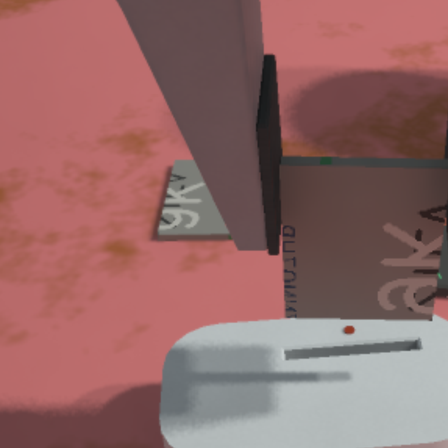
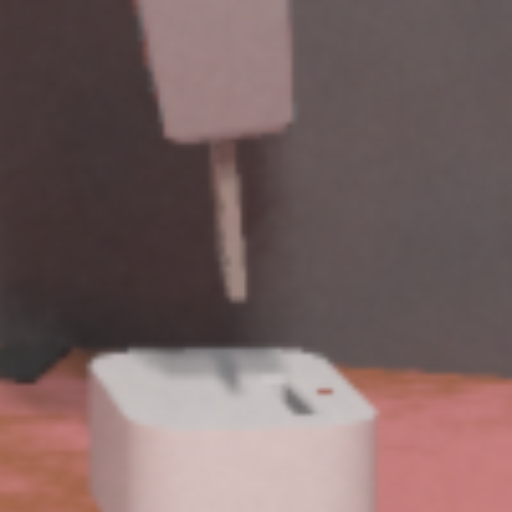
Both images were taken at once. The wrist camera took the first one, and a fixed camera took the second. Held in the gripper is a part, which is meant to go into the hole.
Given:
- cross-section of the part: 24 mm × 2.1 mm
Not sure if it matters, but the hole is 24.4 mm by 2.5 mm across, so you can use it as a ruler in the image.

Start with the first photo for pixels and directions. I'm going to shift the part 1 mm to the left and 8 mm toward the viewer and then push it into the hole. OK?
Not yet. That move goes the wrong way. Swing the part's rear end 5° away from the viewer, pivoting on its lower end. Roll it 6° anticlockwise, as seen from its rear end. Move the part 1 mm to the left and 8 mm away from the viewer. Then guide it straight in.
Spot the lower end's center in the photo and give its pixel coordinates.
(358, 315)
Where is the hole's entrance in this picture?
(352, 348)
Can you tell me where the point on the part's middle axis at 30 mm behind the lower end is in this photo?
(365, 172)
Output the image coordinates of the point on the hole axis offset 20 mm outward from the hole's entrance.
(351, 262)
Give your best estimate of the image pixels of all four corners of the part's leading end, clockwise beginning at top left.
(285, 309), (431, 312), (432, 321), (285, 319)
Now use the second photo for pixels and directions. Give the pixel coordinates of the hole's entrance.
(290, 394)
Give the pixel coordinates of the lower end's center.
(232, 282)
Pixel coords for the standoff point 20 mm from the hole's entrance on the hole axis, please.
(292, 242)
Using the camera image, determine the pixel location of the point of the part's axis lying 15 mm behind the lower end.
(223, 167)
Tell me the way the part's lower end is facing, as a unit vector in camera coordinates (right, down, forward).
[0.06, 0.98, 0.19]
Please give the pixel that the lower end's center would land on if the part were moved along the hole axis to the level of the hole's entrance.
(231, 396)
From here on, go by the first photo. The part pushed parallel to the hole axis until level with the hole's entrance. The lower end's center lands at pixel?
(358, 379)
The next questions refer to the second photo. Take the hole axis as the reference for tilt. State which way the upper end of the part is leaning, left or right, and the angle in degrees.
Left, 5 degrees
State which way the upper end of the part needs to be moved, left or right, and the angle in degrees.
Right, 5 degrees
